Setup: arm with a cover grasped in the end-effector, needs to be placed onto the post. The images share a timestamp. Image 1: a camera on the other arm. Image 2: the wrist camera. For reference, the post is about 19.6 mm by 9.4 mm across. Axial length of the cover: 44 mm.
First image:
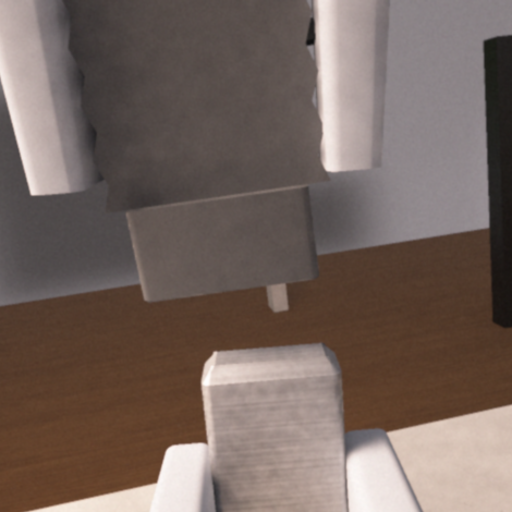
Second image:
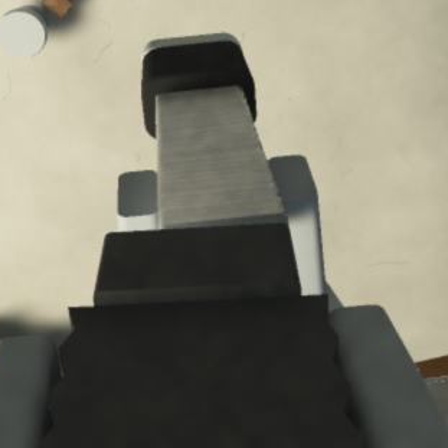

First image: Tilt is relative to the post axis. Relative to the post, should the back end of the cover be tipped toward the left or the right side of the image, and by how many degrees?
Toward the right side, 3.8 degrees
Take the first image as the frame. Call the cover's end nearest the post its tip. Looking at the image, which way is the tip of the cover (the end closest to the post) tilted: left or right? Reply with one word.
right
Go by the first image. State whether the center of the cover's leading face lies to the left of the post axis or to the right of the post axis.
left
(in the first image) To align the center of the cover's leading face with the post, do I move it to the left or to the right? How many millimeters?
right, 4.2 mm
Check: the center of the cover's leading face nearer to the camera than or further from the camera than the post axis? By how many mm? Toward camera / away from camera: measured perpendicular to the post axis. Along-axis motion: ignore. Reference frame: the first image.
further, 4.4 mm
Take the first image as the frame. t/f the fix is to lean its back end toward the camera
false
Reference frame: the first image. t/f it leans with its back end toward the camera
true
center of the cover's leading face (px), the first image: (233, 275)
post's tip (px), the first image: (269, 354)
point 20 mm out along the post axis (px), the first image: (258, 217)
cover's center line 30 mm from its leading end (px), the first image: (198, 63)
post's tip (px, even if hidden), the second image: (226, 253)
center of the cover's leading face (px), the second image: (199, 270)
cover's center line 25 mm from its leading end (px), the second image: (200, 413)
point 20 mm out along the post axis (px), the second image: (241, 335)
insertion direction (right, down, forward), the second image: [-0.04, -0.34, 0.94]
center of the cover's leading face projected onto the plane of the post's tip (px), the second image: (195, 230)
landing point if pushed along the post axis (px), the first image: (240, 346)
